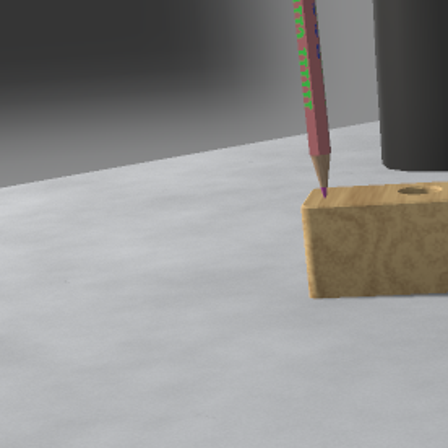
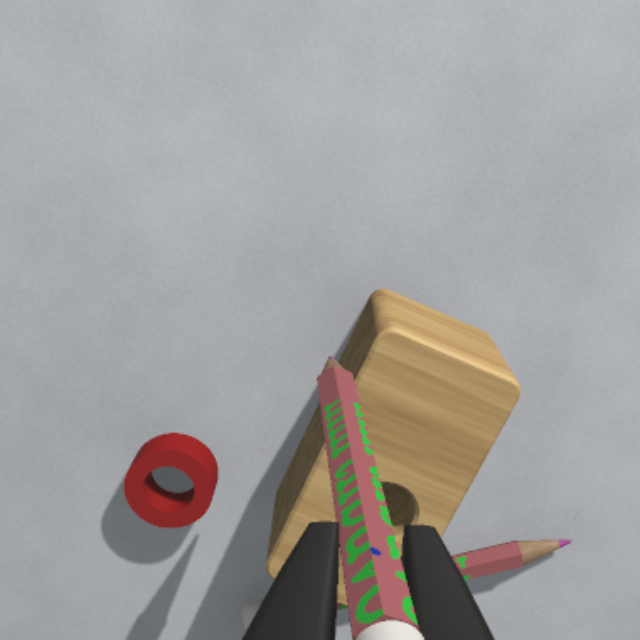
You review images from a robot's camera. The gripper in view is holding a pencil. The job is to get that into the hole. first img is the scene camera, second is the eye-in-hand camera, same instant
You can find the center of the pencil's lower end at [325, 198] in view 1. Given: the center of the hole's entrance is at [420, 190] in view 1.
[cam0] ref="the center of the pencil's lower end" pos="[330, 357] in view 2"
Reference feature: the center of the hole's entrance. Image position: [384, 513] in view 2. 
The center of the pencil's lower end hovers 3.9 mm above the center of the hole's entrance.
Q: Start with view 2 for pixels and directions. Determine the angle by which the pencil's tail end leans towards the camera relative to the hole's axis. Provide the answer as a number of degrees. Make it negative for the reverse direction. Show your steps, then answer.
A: Leading end at [330, 357]
50 mm back along its center line: [354, 482]
If it were straight, that would be at [328, 481]
The difference has a component of 2.7 px farther from the camera
At about 6.4 px/mm, that's 2.7 / 6.4 = 0.4 mm
Its tail end leans asin(0.4 / 50) = 0° that way
Answer: 0

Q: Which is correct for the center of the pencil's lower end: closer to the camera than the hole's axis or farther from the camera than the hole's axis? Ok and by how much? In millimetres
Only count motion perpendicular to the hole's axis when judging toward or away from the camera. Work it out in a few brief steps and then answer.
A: View 2: leading end at [330, 357], hole at [384, 513]
View 1: leading end at [325, 198], hole at [420, 190]
Let g be the gap along the axis, d the offset away from view 2's camera, and s the offset to the right in view 2
s ≈ -9.2 mm
In view 2 it looks -31.2 mm out along the axis: 0.52 g + 0.85 d + 0.04 s = -31.2
In view 1 it looks -0.8 mm out along the axis: 0.98 g + 0.08 d + 0.17 s = -0.8
Solving: g = 3.9 mm, d = -38.7 mm
Answer: 38.7 mm closer
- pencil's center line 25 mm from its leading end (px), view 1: [316, 119]
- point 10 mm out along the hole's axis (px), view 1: [418, 160]
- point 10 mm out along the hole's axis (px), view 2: [387, 538]
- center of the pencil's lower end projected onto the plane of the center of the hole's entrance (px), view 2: [330, 351]
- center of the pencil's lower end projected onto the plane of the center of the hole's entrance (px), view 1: [326, 209]
